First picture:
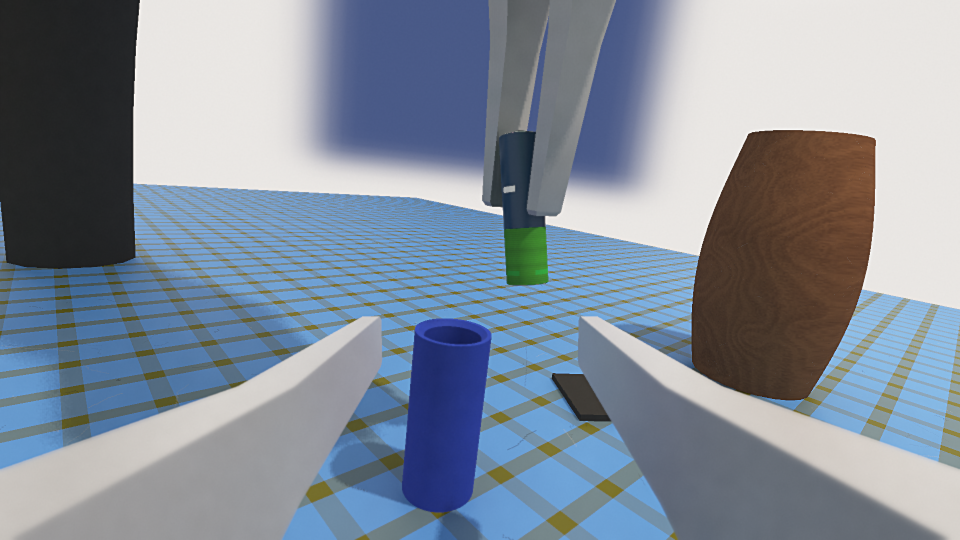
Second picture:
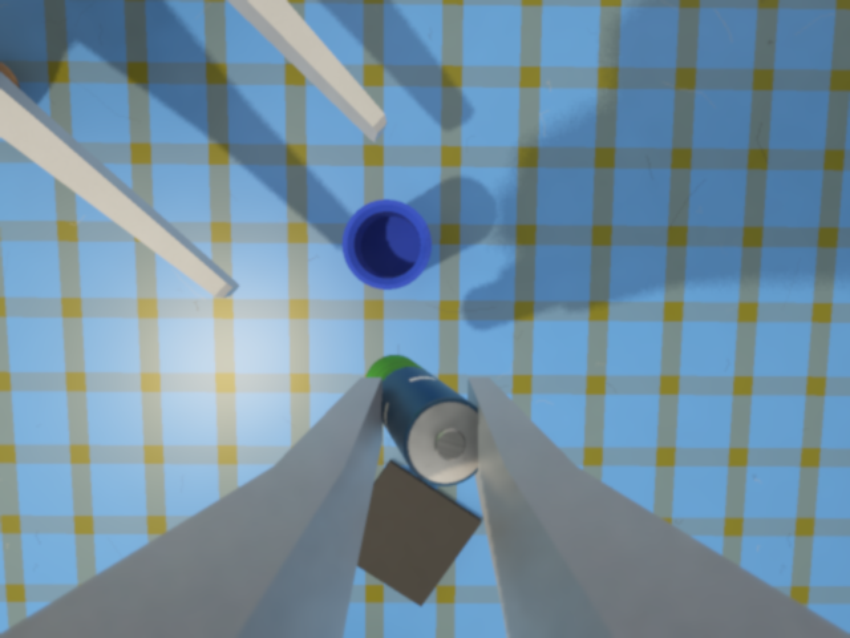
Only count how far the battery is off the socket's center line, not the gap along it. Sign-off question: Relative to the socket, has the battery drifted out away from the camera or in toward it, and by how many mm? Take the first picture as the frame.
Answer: Out away from the camera, 25.7 mm
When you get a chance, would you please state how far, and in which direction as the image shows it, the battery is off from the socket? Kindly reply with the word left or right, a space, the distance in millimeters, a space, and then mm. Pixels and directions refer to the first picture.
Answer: right 21.5 mm
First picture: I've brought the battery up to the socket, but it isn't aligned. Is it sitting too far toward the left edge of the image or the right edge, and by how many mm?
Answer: The right edge, 21.5 mm
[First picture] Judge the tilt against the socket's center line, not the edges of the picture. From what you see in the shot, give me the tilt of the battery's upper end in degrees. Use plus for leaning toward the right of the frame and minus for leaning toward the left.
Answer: -10°
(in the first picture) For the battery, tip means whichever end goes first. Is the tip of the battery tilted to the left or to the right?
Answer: The tip is tilted to the right.
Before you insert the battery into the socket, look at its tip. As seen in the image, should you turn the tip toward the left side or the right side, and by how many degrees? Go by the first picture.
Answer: The left side, 10 degrees
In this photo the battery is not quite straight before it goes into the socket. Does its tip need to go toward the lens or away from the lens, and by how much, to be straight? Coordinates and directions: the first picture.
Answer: Away from the lens, 8°
